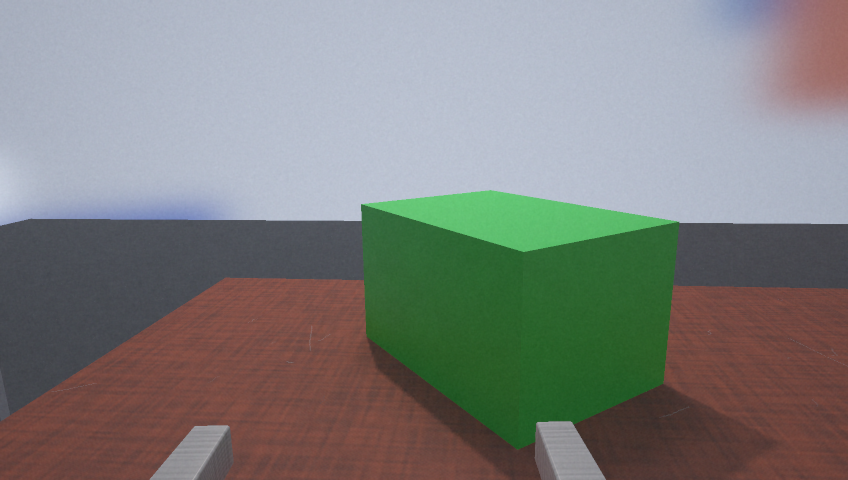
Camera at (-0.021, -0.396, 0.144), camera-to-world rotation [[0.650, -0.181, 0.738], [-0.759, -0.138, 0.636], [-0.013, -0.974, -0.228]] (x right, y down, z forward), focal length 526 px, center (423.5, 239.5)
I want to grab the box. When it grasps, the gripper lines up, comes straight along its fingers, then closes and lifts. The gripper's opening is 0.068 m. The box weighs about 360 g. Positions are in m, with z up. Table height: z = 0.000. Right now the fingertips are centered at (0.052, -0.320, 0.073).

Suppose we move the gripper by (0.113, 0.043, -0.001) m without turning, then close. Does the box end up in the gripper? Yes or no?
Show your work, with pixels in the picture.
Open fingertips: (418, 286) and (575, 284)
Their height above the table: 0.072 m
Way in: clear.
The fingers overlap it by 0.012 m from their tips.
They meet a corner or a slope.
That's too steep for friction to hold.
Answer: No

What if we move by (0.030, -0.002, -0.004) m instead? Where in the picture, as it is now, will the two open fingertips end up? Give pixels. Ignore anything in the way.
(342, 406) and (598, 403)

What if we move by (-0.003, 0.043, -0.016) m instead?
(146, 440) and (390, 437)
